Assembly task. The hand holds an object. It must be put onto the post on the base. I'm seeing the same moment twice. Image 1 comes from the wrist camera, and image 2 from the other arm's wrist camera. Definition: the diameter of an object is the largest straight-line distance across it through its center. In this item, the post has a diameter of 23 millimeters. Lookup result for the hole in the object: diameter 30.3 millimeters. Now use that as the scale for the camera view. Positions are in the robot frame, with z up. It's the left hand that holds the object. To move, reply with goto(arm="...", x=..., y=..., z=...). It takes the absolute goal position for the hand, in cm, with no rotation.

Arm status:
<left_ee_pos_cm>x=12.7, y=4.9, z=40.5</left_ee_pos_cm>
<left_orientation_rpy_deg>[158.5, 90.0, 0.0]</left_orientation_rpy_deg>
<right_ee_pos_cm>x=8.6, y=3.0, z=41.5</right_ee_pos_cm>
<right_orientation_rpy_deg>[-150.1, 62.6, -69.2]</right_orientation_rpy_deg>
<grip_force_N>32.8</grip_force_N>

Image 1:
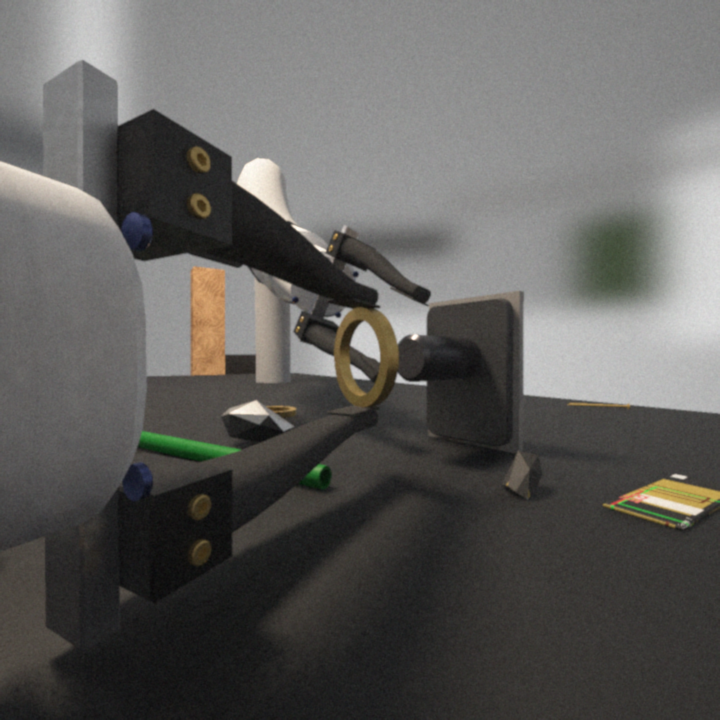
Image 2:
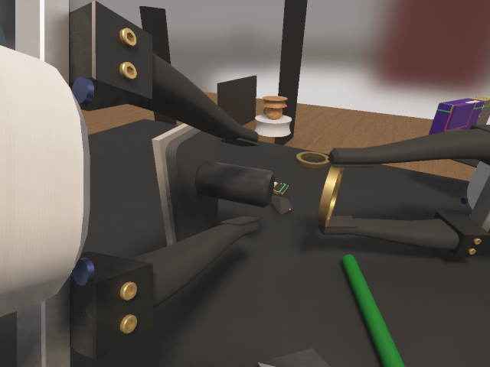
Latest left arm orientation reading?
[158.5, 90.0, 0.0]
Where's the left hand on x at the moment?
12.7
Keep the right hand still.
goto(arm="right", x=8.6, y=3.0, z=41.5)
